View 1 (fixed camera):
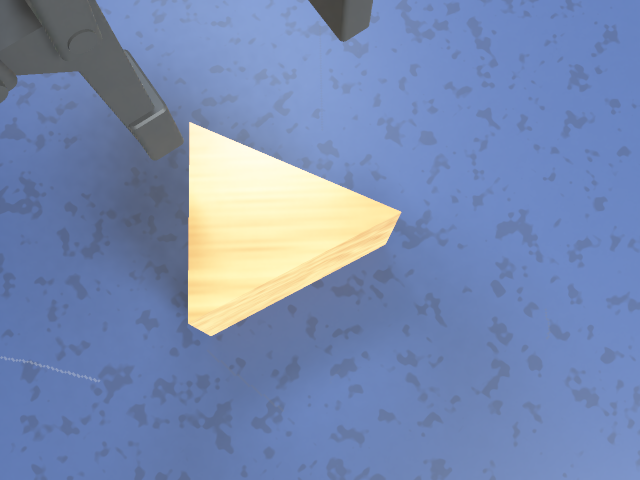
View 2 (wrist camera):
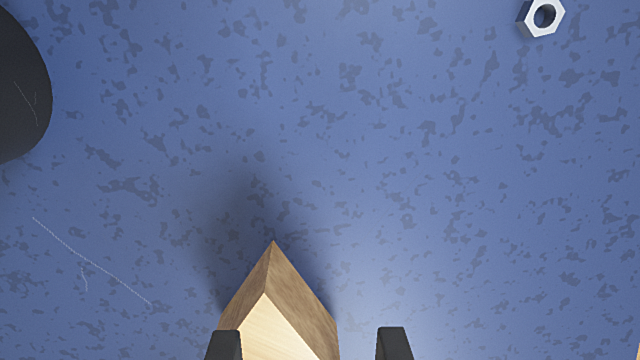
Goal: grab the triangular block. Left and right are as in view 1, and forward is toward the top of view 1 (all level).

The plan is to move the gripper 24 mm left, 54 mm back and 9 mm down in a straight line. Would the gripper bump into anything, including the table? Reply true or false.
false
